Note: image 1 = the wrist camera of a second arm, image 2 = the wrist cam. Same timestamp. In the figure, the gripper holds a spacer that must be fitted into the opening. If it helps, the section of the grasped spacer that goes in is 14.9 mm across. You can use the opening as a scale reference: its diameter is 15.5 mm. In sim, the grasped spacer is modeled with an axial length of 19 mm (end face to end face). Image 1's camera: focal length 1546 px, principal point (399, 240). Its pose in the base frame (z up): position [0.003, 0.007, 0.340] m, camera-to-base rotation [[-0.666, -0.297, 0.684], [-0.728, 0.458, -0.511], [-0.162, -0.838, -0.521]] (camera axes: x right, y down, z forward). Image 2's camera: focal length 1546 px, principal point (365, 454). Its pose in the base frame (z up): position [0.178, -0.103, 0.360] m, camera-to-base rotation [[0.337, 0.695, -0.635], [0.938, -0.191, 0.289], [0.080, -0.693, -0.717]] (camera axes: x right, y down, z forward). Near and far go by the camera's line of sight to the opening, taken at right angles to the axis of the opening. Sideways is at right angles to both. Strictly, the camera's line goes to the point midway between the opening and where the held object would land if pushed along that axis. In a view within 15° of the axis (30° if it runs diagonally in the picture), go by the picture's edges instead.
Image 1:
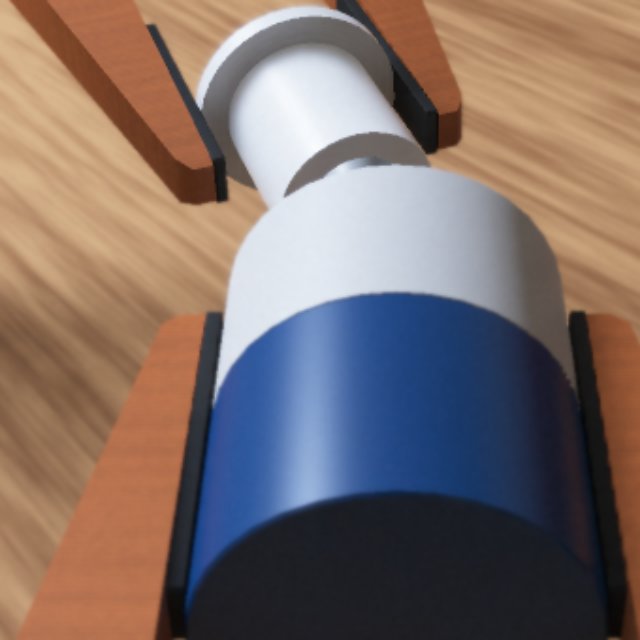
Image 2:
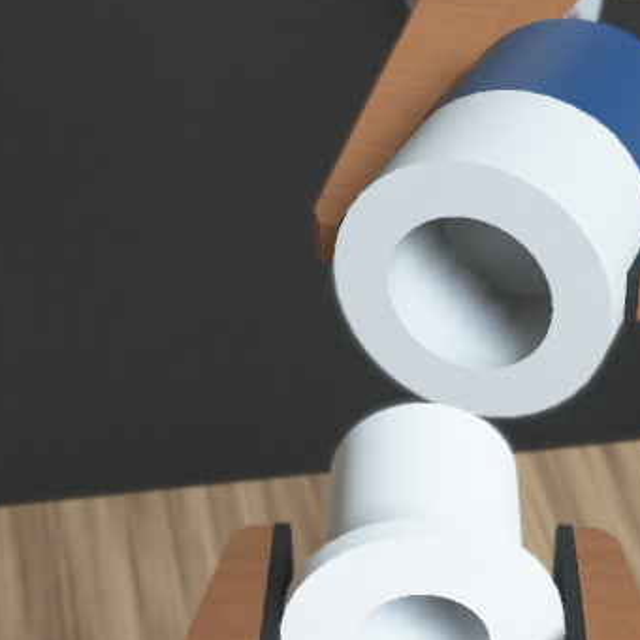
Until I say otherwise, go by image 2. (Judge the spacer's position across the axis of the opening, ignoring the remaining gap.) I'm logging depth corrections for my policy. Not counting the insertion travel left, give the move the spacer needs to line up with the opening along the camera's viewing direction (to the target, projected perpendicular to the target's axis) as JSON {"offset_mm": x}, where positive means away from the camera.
{"offset_mm": -3}
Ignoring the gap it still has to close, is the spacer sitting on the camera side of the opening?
No
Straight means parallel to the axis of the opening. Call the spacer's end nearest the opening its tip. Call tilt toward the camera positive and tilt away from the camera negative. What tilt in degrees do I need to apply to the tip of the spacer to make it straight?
+10°
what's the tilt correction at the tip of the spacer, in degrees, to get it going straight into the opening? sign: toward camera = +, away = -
+10°
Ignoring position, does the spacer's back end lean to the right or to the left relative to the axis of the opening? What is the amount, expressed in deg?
18° right
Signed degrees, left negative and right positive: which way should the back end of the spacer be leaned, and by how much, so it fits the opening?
-18°
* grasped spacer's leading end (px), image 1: (358, 202)
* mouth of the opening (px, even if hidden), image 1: (395, 302)
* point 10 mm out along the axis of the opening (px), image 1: (395, 226)
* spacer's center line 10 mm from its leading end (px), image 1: (322, 144)
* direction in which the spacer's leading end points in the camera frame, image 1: [0.36, 0.57, -0.74]
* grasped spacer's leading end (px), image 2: (423, 478)
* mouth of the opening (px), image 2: (468, 295)
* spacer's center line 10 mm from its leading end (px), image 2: (422, 560)
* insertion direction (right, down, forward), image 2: [0.39, -0.57, 0.72]
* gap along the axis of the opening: 20 mm
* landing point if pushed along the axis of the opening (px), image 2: (504, 347)
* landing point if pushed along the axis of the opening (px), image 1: (353, 349)
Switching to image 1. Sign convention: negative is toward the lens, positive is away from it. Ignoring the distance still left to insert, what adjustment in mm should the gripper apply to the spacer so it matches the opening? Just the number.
-5
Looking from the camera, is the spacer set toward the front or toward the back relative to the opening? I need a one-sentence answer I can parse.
It is set toward the back.
